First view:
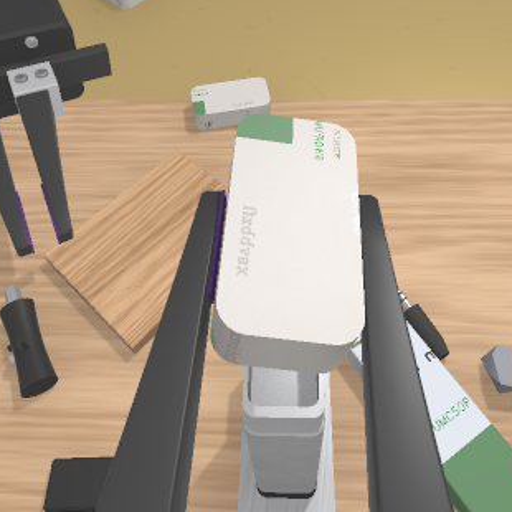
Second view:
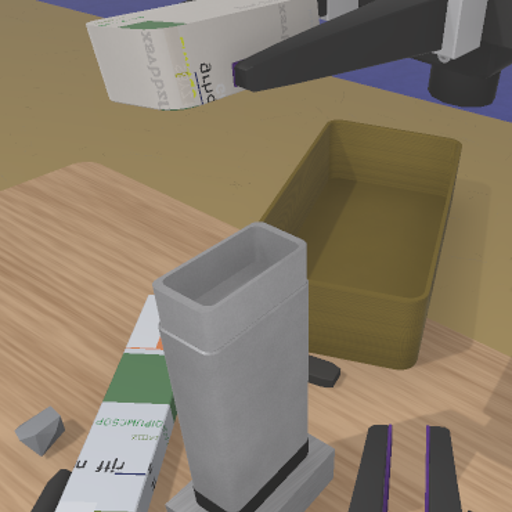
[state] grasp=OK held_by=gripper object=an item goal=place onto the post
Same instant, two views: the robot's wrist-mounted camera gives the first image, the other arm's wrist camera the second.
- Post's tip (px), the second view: [234, 262]

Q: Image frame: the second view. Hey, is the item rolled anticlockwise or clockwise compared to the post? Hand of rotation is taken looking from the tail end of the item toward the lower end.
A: Clockwise
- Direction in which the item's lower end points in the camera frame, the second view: [0.06, 0.79, 0.61]

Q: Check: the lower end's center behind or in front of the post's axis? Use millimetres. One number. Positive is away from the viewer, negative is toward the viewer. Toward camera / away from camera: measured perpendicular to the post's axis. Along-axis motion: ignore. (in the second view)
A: 2

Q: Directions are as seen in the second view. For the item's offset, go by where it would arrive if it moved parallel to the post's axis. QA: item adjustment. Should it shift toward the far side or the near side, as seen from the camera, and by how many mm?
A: Near side, 2 mm
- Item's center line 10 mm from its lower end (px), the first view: [289, 226]
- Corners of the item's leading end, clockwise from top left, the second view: [99, 100], [257, 52], [332, 59], [178, 113]
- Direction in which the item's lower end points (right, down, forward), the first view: [-0.14, 0.66, 0.74]
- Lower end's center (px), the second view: [224, 78]
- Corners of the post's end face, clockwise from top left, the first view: [249, 258], [318, 259], [324, 418], [241, 416]

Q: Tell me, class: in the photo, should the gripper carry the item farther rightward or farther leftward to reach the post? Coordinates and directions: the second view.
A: It should carry it farther leftward.

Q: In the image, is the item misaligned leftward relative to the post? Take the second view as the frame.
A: No
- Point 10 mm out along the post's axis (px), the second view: [231, 233]
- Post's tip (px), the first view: [283, 331]

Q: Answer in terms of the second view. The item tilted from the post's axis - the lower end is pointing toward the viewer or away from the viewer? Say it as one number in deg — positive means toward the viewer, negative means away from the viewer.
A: 7
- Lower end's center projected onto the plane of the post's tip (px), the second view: [239, 258]
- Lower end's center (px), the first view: [282, 250]
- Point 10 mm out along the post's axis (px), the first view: [283, 316]
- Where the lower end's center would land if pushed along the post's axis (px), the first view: [284, 341]
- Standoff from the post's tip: 52 mm
